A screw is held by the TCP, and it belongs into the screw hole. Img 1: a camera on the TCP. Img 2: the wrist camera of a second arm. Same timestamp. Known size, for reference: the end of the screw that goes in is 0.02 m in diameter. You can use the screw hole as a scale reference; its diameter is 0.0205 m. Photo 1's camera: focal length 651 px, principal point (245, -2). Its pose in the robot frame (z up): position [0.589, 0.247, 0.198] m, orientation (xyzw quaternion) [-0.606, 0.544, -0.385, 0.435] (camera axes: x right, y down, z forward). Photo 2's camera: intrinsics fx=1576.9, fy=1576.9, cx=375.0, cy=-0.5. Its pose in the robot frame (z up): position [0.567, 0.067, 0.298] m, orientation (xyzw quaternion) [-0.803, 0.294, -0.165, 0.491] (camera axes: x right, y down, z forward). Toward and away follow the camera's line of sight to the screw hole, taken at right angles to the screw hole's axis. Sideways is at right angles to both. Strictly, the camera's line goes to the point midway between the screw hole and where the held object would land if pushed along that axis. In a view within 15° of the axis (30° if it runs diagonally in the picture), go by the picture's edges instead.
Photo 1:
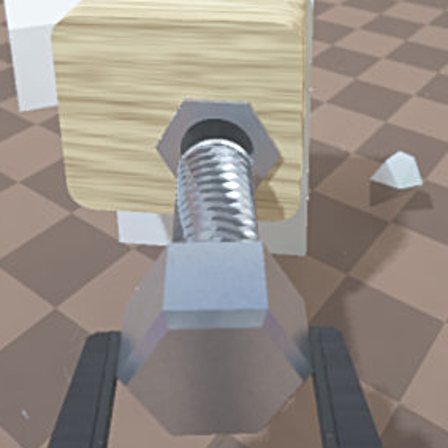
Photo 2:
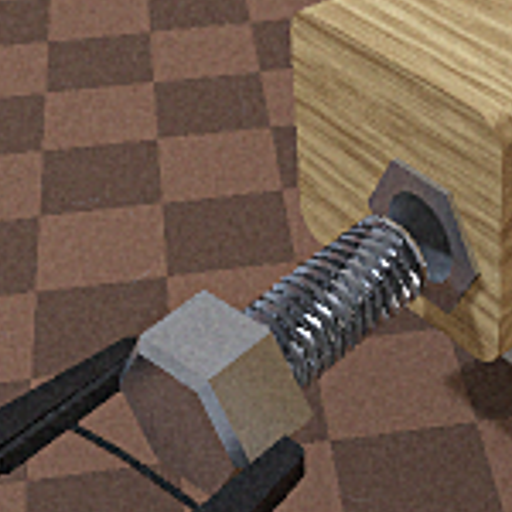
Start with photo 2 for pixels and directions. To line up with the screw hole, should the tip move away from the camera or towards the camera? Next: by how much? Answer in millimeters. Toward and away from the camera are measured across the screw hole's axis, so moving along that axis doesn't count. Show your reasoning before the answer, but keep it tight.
Photo 2: tip at (393, 254), screw hole at (419, 237)
Photo 1: tip at (215, 168), screw hole at (217, 151)
Let g be the gap along the axis, d the offset away from photo 2's camera, and s the offset downward in photo 2
s ≈ 0.7 mm
In photo 2 it looks 6.3 mm out along the axis: 0.85 g + 0.52 d = 6.3
In photo 1 it looks 0.8 mm across the axis (right is positive): -0.52 d + 0.85 s = 0.8
Solving: g = 7.7 mm, d = -0.4 mm
So: away, 0.4 mm

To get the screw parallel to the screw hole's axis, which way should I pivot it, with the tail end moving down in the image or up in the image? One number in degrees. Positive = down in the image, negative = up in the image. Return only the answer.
-9

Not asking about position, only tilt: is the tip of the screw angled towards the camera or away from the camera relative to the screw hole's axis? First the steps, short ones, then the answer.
If it were straight, the screw would be seen about 60° from end-on
It's seen about 56° from end-on
Its tail end leans 60 - 56 = 4° towards the camera, so its tip points away from the camera
So: away

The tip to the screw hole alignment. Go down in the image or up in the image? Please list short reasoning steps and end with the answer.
Tip at (393, 254), screw hole at (419, 237)
Gap along the axis ≈ 7.7 mm
Pushed straight in, it lands at (421, 239)
Its miss has a component of 3.5 px down in the image
Scale that way ≈ 4.83 px/mm
Offset = 3.5 / 4.83 = 0.7 mm
So: up
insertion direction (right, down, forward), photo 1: [0.11, -0.33, 0.94]
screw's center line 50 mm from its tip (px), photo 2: (218, 392)
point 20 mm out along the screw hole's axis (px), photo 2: (344, 276)
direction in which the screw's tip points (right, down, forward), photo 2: [0.66, -0.42, 0.62]
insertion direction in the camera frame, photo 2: [0.77, -0.31, 0.55]
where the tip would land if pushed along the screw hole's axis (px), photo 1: (219, 152)
